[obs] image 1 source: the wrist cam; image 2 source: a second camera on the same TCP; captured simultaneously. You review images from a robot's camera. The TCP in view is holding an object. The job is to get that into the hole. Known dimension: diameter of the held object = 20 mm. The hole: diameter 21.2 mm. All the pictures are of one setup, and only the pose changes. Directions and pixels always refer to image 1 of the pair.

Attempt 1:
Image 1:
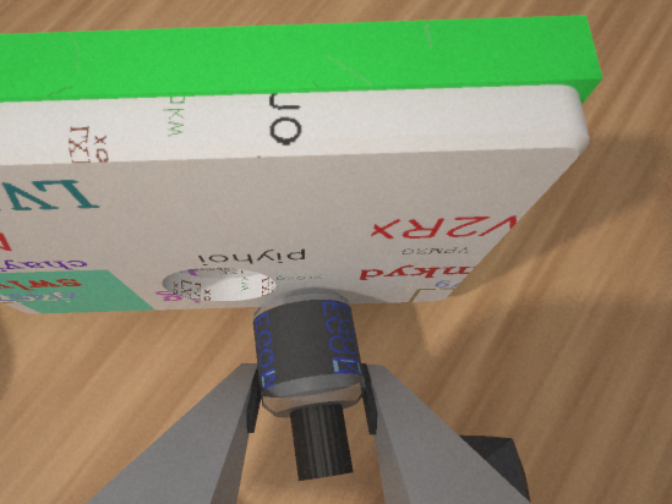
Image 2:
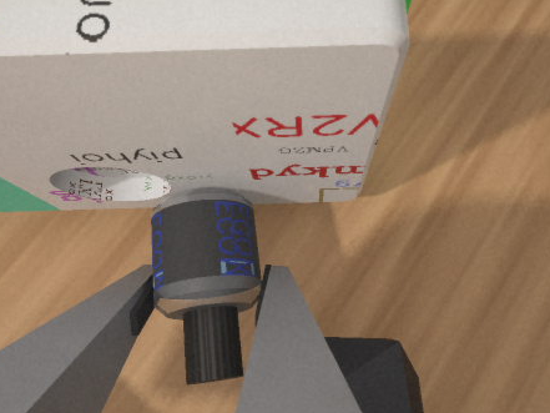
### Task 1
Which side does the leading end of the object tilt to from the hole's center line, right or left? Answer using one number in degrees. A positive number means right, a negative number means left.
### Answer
-6

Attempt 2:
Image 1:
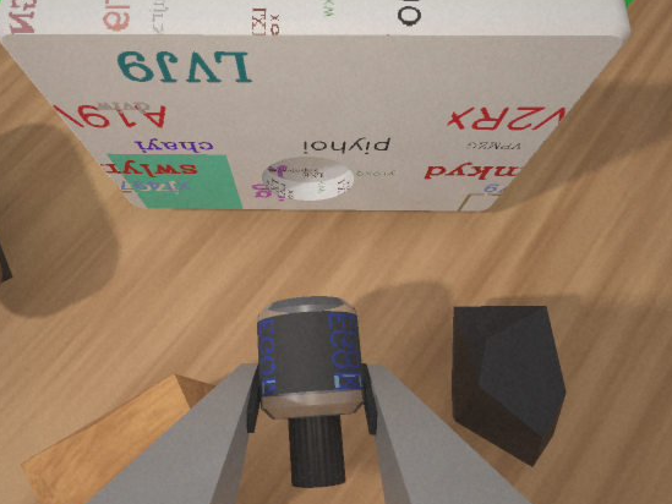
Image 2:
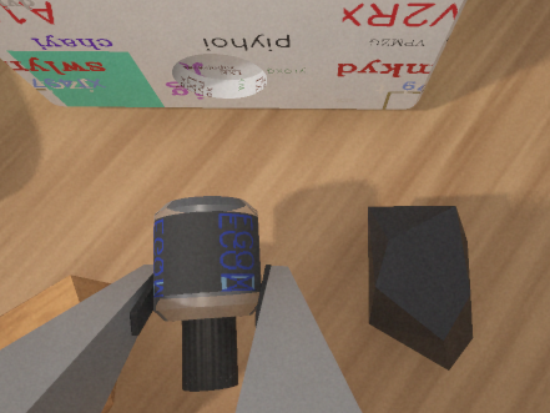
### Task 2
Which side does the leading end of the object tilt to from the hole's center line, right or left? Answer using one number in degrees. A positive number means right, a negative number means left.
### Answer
-5

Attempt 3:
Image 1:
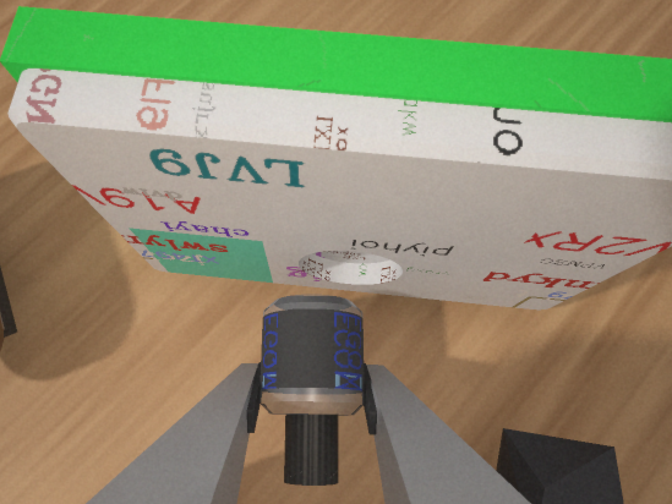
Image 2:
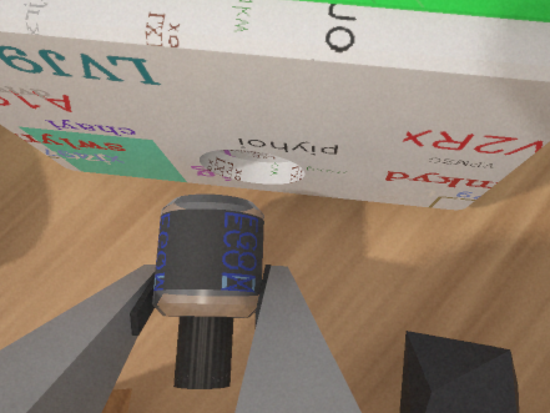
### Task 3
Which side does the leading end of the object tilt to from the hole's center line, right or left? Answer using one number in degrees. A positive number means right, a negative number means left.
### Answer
-5

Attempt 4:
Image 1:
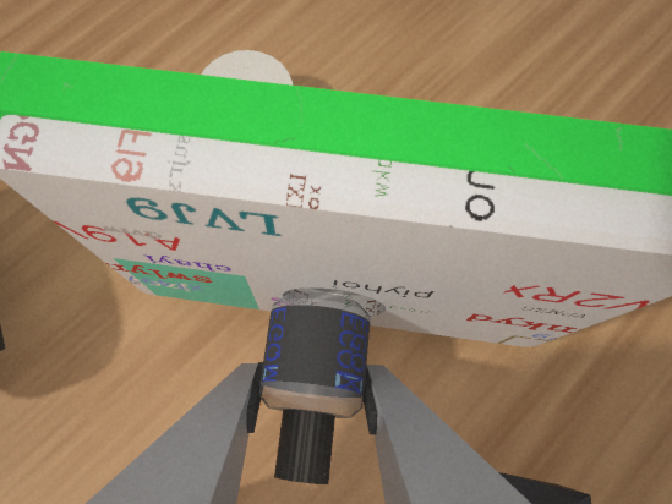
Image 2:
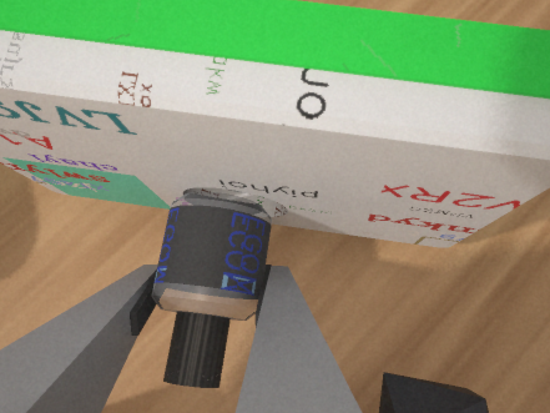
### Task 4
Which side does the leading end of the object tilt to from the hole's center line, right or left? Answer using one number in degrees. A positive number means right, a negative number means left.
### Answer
-1

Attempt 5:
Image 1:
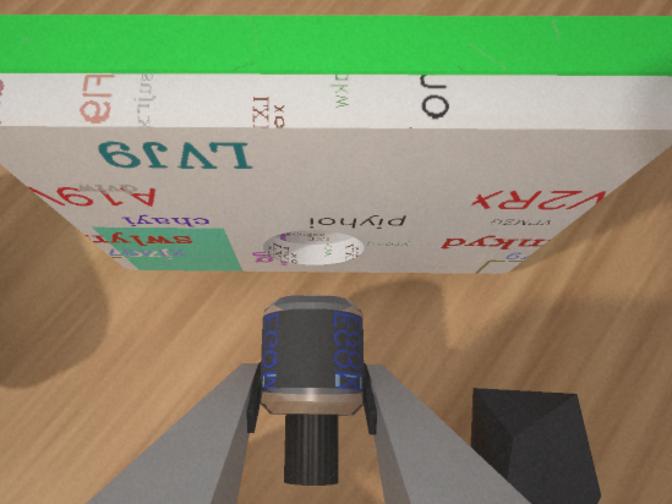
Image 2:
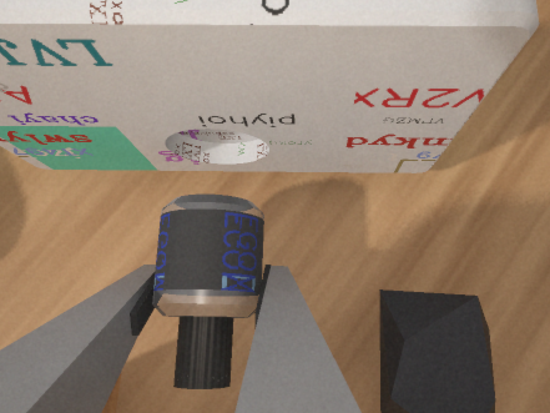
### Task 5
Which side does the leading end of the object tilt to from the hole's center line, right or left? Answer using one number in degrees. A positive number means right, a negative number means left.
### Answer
0

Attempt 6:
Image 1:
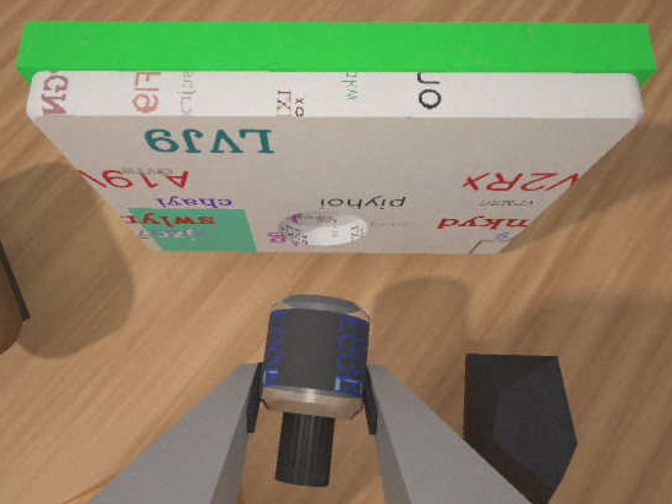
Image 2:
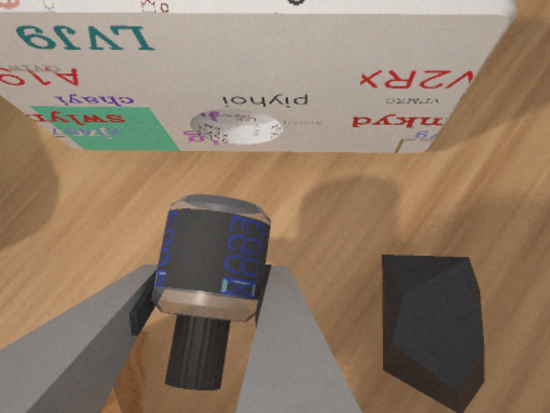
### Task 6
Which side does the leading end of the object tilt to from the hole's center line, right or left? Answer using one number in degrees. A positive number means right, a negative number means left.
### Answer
+6
